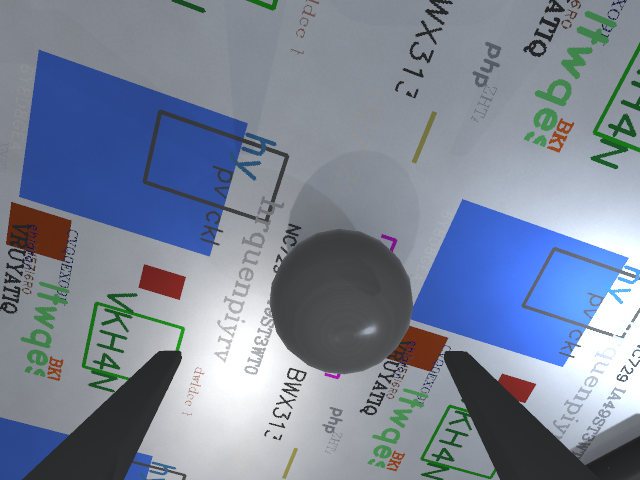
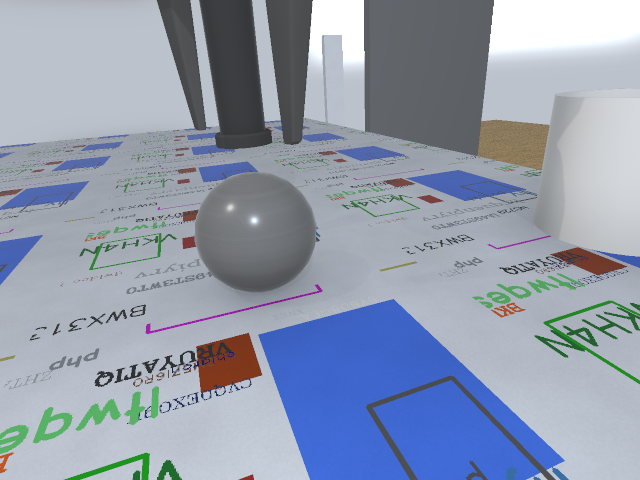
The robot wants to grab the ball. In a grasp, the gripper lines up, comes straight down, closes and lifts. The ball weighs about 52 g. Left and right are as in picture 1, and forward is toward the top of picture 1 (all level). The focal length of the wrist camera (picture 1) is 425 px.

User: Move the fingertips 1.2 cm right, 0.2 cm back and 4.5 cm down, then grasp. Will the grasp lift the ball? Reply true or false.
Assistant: true

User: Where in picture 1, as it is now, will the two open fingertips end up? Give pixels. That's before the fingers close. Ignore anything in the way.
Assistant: [247, 296] and [441, 296]

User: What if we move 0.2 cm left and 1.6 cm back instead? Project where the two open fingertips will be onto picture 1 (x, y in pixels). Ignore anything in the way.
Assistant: [179, 401] and [431, 401]

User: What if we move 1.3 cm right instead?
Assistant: [226, 355] and [488, 355]

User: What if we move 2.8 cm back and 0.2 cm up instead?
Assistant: [188, 436] and [437, 436]

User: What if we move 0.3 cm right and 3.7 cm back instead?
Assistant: [201, 454] and [442, 454]

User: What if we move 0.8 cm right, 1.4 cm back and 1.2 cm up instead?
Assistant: [204, 423] and [482, 423]

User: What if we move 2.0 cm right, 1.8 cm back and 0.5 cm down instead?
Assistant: [256, 395] and [498, 395]

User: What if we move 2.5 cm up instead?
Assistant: [150, 415] and [474, 415]

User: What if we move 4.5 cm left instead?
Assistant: [25, 356] and [290, 356]
